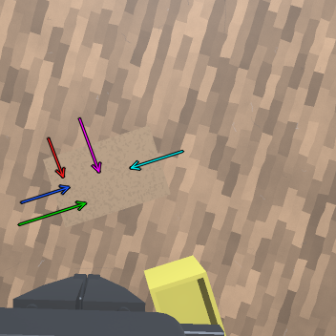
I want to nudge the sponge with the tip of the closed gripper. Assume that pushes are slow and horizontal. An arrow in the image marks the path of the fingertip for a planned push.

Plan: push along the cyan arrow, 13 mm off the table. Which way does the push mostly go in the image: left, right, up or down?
left

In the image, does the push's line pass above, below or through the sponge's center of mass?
Through it

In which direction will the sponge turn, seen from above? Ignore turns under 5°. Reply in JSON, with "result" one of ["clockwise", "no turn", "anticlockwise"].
{"result": "no turn"}
